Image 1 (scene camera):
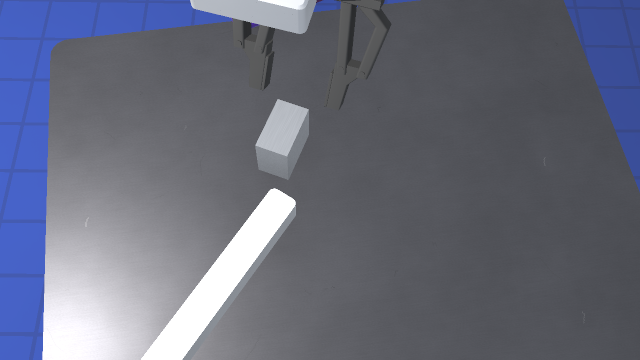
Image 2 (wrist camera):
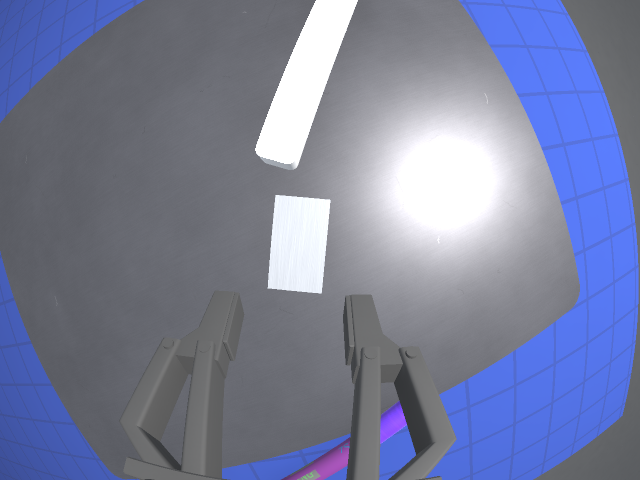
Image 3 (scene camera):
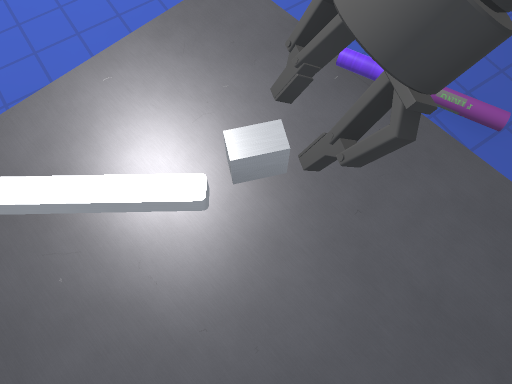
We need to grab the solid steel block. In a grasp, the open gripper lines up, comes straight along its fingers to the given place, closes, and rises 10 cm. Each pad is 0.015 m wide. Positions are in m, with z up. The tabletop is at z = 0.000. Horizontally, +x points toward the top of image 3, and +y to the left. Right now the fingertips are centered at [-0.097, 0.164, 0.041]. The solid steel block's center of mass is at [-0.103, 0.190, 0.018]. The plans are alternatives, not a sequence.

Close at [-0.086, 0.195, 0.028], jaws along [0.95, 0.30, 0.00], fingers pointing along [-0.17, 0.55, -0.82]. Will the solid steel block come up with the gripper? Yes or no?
No

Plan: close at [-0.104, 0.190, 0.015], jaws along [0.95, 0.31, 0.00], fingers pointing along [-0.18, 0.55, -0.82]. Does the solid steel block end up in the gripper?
Yes.

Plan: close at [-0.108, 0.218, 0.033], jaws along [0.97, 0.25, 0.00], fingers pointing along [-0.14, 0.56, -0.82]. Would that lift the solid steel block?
Yes.

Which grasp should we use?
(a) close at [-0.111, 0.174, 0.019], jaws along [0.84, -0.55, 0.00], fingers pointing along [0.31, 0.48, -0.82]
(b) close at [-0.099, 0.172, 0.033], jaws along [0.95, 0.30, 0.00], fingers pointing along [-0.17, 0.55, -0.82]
(b)

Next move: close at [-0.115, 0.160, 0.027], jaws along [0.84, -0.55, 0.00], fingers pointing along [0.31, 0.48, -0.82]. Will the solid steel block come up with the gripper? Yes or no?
No

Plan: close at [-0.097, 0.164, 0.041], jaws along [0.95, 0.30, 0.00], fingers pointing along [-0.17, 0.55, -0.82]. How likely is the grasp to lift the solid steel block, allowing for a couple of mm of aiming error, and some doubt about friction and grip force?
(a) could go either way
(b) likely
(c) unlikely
c

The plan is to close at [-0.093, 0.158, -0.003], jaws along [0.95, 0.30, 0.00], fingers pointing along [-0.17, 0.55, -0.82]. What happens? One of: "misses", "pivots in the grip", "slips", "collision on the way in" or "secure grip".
collision on the way in
